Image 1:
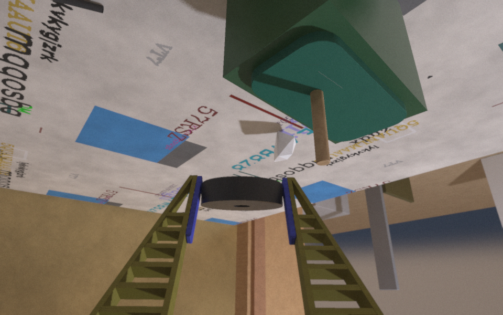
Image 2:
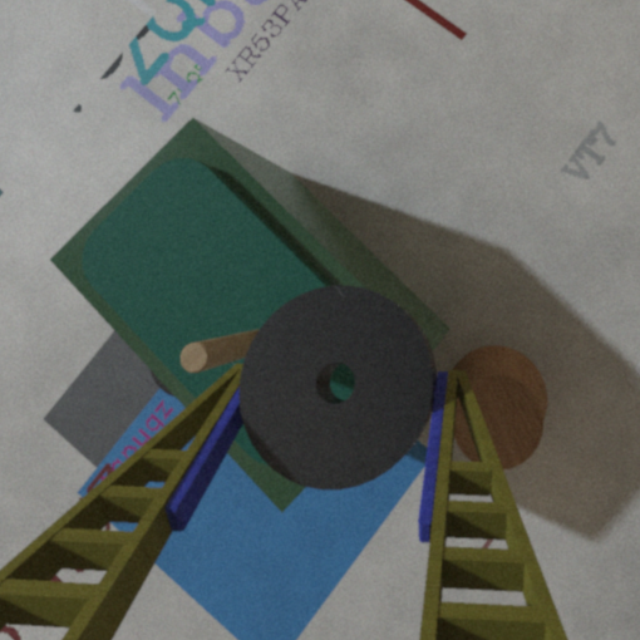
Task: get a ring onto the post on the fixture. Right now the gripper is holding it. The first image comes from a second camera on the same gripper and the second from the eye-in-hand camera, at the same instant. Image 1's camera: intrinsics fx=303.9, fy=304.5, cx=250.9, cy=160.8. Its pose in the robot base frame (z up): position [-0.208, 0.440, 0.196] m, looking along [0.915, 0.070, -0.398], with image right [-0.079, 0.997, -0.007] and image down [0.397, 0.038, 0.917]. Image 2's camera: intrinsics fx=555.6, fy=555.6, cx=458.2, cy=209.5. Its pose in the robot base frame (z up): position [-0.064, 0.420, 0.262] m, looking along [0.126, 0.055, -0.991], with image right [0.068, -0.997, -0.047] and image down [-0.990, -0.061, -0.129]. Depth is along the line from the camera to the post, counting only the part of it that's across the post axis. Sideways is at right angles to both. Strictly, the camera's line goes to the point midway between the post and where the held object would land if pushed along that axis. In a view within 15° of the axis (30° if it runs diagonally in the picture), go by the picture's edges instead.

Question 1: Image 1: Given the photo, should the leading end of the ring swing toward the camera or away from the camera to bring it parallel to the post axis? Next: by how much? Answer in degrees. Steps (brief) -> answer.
Leading end at (242, 184)
10 mm back along its center line: (241, 208)
If it were straight, that would be at (241, 207)
The difference has a component of 1.0 px away from the camera
At about 0.7 px/mm, that's 1.0 / 0.7 = 1.4 mm
Its rear end leans asin(1.4 / 10) = 8° that way, so its leading end points toward the camera
Answer: 8 degrees away
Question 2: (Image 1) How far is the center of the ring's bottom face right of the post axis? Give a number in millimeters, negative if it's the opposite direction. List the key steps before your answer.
Leading end at (242, 184), post at (323, 163)
Gap along the axis ≈ 11.5 mm
Pushed straight on, it lands at (242, 160)
Its miss has a component of 80.3 px left
Scale that way ≈ 2.25 px/mm
Offset = 80.3 / 2.25 = 35.7 mm
Answer: -35.7
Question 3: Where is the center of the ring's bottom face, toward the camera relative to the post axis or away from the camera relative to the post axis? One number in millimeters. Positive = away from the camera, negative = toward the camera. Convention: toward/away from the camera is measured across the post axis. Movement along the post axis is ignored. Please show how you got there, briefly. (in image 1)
Image 1: leading end at (242, 184), post at (323, 163)
Image 2: leading end at (347, 381), post at (194, 357)
Let g be the gap along the axis, d the offset away from image 1's camera, and s the offset to the right in image 1
s ≈ -35.7 mm
In image 1 it looks 6.1 mm out along the axis: 0.92 g + 0.38 d + 0.05 s = 6.1
In image 2 it looks 11.6 mm across the axis (down is positive): -0.99 d - 0.13 s = 11.6
Solving: g = 11.5 mm, d = -7.0 mm
Answer: -7.0
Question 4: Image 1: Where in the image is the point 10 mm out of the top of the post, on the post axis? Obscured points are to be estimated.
(325, 184)
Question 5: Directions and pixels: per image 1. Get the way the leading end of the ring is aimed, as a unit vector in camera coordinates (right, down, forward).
[0.01, -0.96, 0.27]
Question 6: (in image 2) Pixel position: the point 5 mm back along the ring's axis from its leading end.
(341, 382)
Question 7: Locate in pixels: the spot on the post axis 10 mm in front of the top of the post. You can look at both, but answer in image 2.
(167, 364)
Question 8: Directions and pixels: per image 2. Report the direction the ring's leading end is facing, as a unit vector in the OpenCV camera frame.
[0.05, 0.27, 0.96]
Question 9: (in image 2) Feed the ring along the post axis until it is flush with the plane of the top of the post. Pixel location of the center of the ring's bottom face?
(361, 371)
